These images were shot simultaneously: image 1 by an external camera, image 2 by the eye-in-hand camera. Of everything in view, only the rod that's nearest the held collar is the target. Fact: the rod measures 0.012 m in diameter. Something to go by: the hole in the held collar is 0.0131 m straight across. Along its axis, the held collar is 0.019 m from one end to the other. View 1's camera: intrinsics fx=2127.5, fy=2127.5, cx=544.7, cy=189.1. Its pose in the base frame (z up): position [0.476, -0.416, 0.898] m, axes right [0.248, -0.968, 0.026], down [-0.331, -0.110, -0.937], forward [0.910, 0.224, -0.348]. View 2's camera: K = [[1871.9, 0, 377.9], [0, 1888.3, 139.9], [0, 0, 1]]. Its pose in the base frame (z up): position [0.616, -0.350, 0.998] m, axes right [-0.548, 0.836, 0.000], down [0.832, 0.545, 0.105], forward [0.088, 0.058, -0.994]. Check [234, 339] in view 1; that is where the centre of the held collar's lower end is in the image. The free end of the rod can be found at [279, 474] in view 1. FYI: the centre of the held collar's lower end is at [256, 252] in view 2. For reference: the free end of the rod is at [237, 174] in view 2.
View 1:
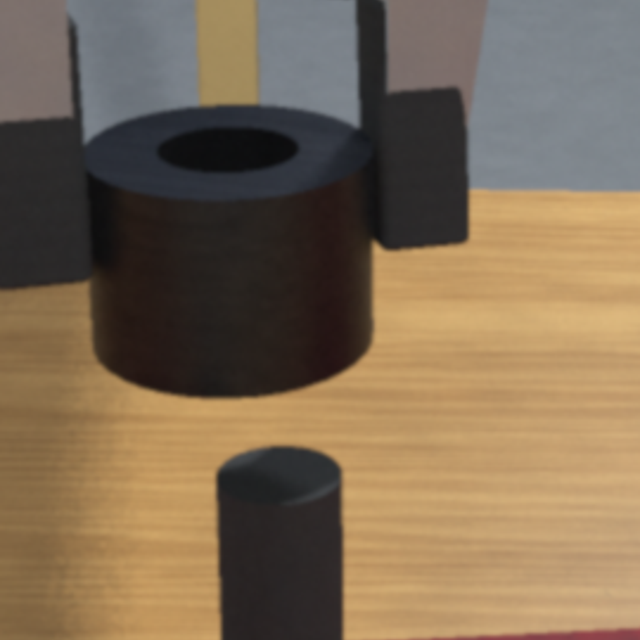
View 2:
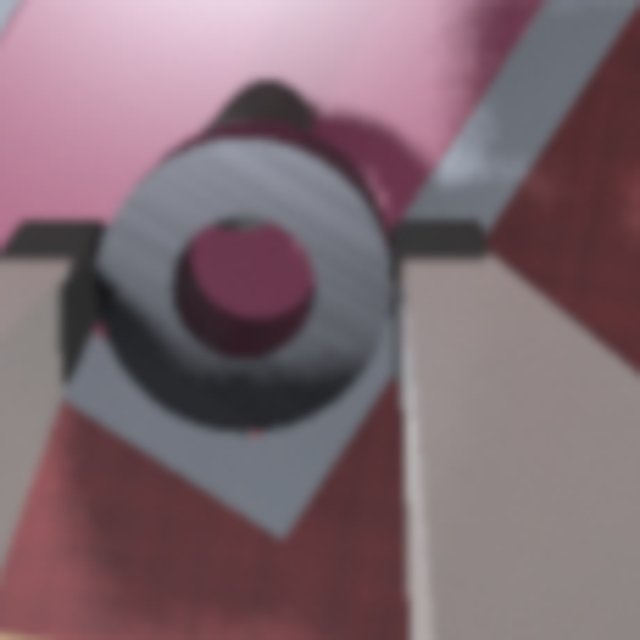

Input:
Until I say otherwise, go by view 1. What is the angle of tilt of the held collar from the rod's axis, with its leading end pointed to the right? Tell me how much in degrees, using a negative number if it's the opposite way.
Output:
0
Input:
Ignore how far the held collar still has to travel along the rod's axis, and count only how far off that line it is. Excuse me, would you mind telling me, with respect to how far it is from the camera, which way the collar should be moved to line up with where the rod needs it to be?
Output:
Nearer the camera
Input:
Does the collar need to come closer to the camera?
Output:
Yes.
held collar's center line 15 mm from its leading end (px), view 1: [229, 192]
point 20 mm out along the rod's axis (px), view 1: [275, 281]
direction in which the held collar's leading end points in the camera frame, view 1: [-0.02, 0.94, 0.35]
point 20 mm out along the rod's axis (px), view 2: [221, 200]
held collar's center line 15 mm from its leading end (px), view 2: [246, 279]
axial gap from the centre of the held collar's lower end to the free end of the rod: 11.7 mm
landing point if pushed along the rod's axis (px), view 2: [263, 234]
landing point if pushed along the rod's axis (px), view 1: [237, 448]
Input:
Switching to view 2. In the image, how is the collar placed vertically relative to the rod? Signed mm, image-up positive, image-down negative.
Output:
-6.4 mm
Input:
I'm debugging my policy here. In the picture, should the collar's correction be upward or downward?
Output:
Upward
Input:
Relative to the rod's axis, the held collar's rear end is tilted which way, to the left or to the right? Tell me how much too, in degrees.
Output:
0 degrees
